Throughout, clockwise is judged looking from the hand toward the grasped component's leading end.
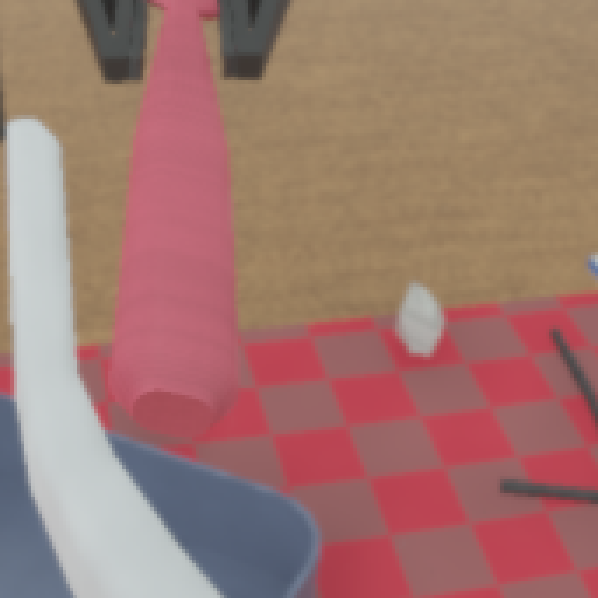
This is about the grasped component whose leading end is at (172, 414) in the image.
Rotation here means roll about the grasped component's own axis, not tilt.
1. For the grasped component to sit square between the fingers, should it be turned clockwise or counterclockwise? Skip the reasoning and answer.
Clockwise

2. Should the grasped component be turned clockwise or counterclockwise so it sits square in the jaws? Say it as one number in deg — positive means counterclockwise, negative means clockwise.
-17
